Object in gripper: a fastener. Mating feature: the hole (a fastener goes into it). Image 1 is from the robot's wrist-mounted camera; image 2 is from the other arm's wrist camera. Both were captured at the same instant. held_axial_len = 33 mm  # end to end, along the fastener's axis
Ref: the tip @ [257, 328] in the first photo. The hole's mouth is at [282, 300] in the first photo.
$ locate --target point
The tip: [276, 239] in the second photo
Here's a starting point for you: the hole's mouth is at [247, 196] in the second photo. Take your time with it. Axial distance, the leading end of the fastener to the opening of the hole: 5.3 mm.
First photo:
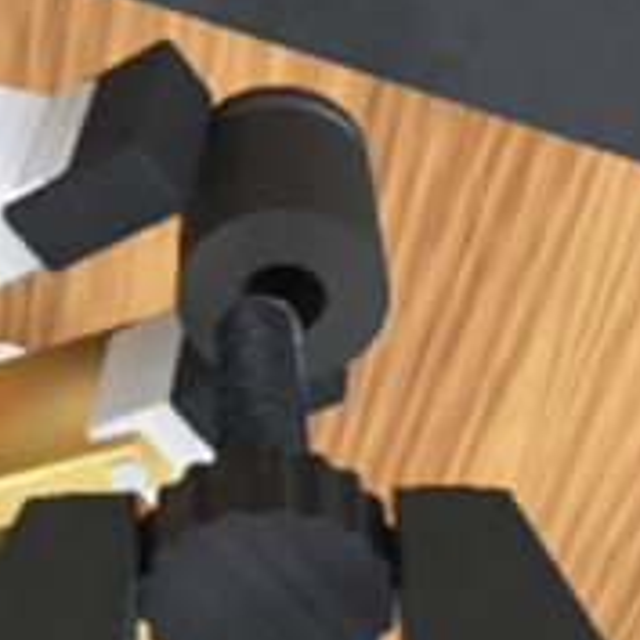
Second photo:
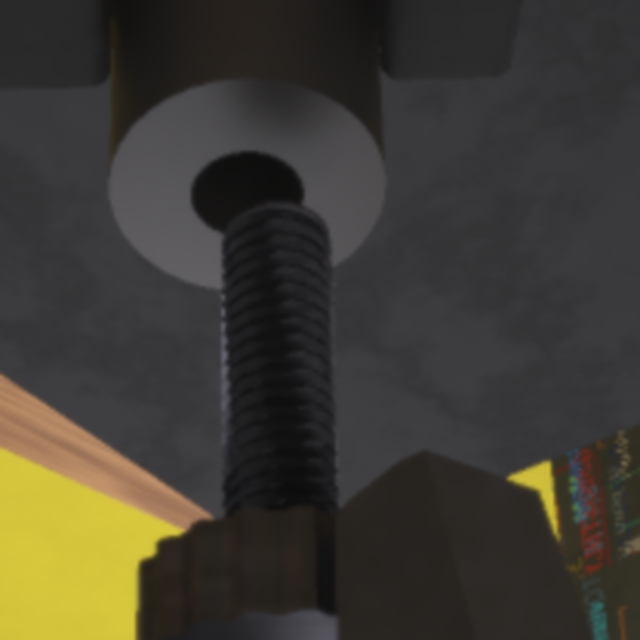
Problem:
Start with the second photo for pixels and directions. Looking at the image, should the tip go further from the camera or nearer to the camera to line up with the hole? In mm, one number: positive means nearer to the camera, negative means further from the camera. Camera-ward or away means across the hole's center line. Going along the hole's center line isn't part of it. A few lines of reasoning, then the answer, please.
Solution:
The second photo: tip at [276, 239], hole at [247, 196]
The first photo: tip at [257, 328], hole at [282, 300]
Let g be the gap along the axis, d the offset away from the second photo's camera, and s the offset to the right in the second photo
s ≈ 2.0 mm
In the second photo it looks 2.7 mm out along the axis: 0.74 g + 0.68 d - 0.01 s = 2.7
In the first photo it looks 2.4 mm out along the axis: 0.59 g - 0.41 d - 0.69 s = 2.4
Solving: g = 5.2 mm, d = -1.7 mm
Answer: -1.7
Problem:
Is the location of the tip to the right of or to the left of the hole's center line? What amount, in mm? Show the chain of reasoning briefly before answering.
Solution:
Tip at [276, 239], hole at [247, 196]
Gap along the axis ≈ 5.3 mm
Pushed straight in, it lands at [274, 178]
Its miss has a component of 27.6 px to the right
Scale that way ≈ 13.71 px/mm
Offset = 27.6 / 13.71 = 2.0 mm
Answer: 2.0 mm right
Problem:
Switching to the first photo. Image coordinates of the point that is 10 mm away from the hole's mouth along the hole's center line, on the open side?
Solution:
[286, 366]
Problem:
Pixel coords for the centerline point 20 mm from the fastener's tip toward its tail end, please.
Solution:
[262, 480]
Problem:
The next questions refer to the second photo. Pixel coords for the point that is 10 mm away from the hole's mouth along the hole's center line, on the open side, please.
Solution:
[249, 312]
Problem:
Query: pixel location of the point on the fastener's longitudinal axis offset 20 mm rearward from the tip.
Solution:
[280, 491]
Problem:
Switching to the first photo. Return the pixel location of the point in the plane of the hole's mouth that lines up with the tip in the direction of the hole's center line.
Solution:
[256, 294]
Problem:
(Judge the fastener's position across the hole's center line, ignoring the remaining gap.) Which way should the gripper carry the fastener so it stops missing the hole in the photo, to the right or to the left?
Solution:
It should carry it to the right.
